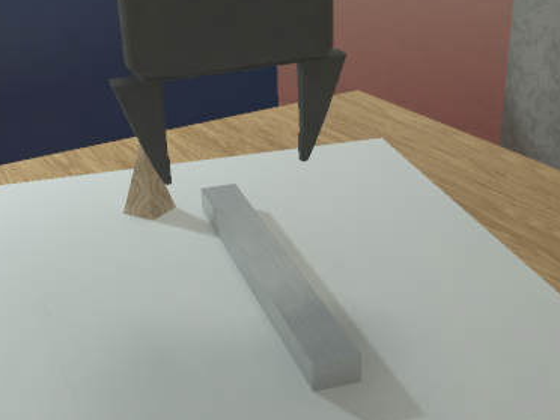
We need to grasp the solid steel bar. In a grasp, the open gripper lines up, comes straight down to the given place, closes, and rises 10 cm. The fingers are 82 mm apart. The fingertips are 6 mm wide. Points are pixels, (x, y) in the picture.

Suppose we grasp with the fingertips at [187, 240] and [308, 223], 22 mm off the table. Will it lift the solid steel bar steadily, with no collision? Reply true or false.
false
